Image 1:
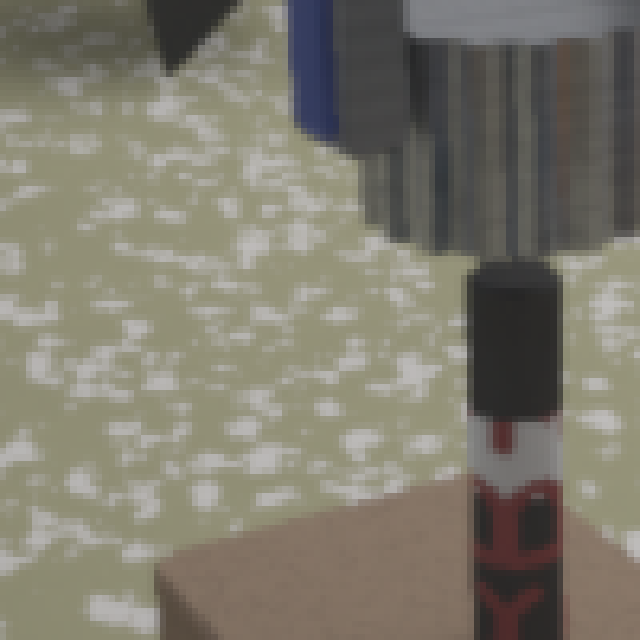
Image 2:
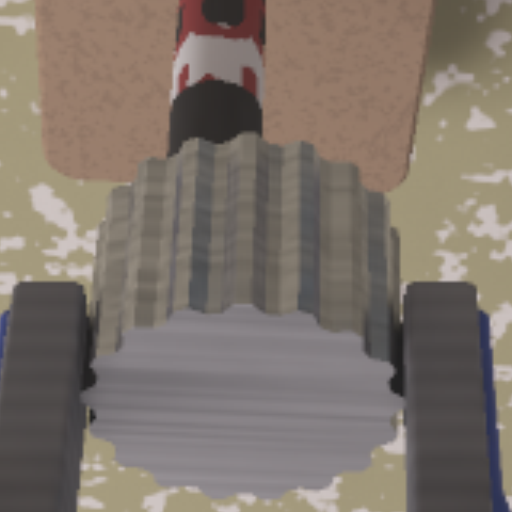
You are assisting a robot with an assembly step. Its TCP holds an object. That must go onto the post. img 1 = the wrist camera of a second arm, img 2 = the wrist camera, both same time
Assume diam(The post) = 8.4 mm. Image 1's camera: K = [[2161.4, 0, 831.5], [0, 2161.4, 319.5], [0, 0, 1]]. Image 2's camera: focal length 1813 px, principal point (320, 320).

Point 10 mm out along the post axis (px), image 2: (206, 301)
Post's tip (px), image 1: (513, 272)
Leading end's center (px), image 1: (511, 208)
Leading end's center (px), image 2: (249, 241)
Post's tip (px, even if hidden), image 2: (211, 213)
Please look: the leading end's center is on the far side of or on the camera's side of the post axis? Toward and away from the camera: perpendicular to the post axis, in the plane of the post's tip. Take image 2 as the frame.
Camera's side
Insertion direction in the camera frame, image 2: [0.00, -0.77, 0.64]
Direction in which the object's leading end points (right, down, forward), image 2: [0.00, -0.77, 0.64]
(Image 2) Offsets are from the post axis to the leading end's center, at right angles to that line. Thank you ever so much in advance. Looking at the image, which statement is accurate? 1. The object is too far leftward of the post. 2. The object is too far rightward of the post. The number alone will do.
2
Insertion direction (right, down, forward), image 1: [-0.04, 0.92, 0.38]
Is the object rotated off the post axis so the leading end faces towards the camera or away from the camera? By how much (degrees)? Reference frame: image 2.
0°
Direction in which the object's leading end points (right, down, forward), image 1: [-0.04, 0.92, 0.38]
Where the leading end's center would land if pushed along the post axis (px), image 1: (512, 300)
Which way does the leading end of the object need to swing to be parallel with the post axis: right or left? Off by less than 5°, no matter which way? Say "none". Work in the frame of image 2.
none
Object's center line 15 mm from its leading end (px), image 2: (244, 386)
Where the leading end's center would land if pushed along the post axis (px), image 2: (251, 170)
